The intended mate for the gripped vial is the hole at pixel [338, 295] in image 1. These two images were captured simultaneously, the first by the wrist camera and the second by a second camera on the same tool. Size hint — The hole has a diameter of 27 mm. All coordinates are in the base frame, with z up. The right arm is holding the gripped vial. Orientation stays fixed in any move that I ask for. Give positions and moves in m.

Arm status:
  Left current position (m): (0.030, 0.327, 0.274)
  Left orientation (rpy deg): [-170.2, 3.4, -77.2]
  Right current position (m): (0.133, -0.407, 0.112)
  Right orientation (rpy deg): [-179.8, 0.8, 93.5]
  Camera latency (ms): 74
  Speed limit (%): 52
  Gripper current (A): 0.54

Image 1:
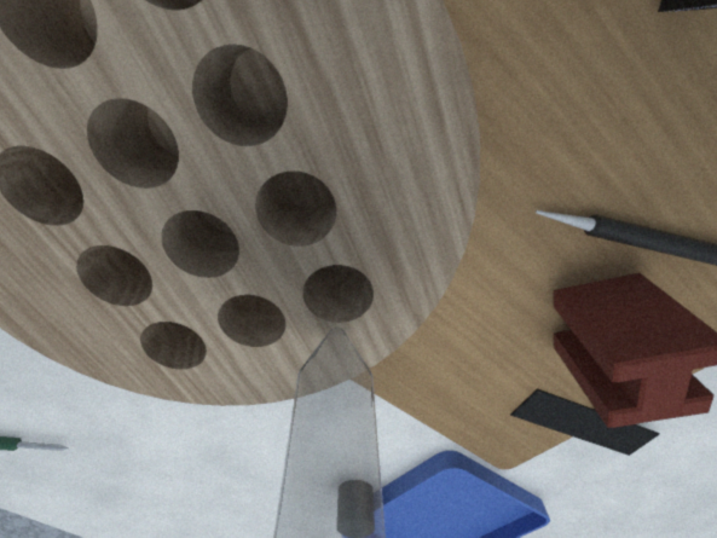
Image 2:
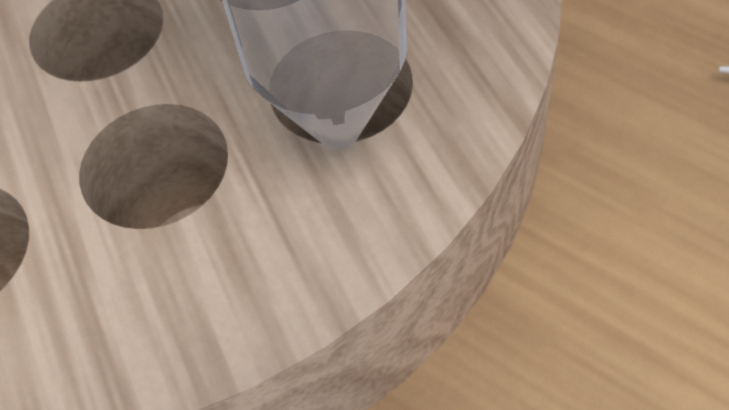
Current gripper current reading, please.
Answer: 0.54 A

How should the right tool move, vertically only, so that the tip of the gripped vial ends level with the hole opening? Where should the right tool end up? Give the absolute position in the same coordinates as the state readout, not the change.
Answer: (0.133, -0.407, 0.107)
